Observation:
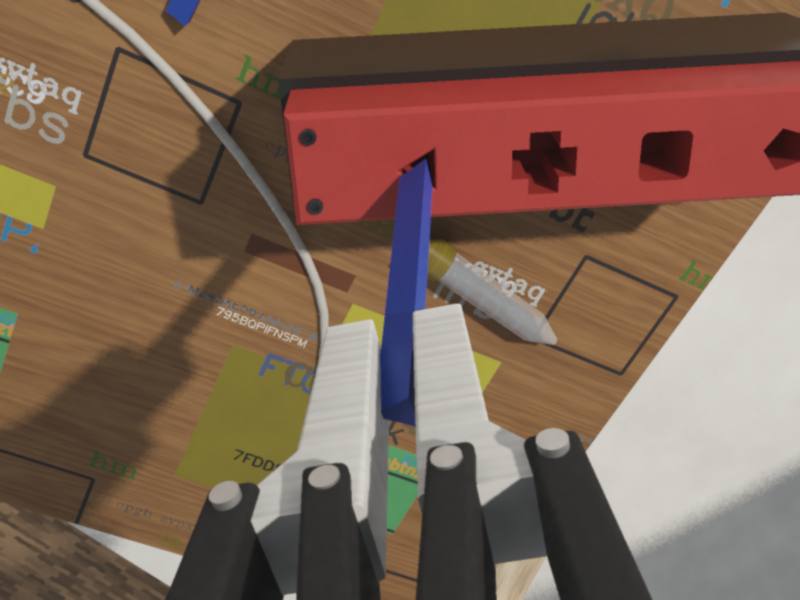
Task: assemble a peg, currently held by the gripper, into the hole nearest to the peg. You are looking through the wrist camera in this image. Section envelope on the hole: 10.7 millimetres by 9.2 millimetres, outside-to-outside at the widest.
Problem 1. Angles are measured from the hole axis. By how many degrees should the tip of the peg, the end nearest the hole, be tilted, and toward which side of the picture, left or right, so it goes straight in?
8° to the left

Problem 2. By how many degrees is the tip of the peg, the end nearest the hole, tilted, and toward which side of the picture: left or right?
8° to the right

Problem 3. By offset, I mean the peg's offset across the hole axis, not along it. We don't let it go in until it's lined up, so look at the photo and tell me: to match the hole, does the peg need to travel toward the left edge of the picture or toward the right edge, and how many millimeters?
Toward the right edge, 1 mm

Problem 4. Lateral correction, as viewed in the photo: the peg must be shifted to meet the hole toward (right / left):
Right

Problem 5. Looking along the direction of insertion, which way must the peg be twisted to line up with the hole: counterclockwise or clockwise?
clockwise

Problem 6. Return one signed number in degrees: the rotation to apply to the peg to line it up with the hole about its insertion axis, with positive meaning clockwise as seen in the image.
10

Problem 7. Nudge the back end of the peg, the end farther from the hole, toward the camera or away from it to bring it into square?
Toward the camera
